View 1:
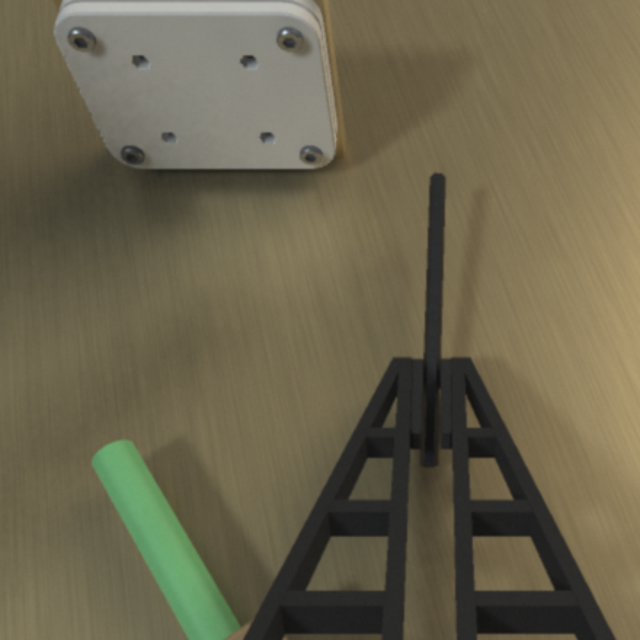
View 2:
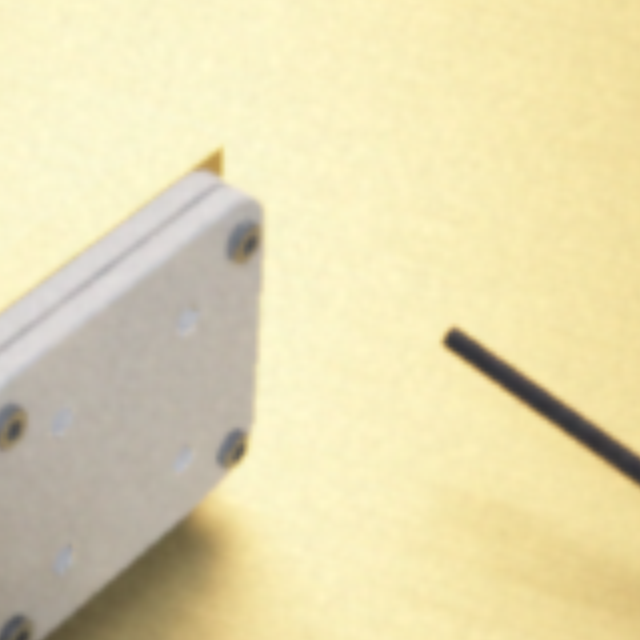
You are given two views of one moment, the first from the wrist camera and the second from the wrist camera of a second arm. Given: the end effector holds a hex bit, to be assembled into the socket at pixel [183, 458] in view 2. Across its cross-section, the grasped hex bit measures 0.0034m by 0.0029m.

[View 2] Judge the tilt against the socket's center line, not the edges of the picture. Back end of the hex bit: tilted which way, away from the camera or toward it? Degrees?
Away from the camera, 6°

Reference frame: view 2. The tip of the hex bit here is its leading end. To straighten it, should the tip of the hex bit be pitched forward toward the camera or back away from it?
The tip should be pitched back away from the camera.

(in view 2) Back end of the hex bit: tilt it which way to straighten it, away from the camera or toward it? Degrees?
Toward the camera, 6°

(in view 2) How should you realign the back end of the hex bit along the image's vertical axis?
Tilt it up

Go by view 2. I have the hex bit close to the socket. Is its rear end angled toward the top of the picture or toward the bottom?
Bottom

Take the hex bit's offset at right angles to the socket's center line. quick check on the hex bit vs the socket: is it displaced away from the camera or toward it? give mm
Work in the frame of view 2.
away from the camera, 24 mm

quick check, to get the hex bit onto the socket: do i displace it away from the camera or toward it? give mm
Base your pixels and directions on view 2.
toward the camera, 24 mm

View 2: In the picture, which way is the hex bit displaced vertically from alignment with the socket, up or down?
Up
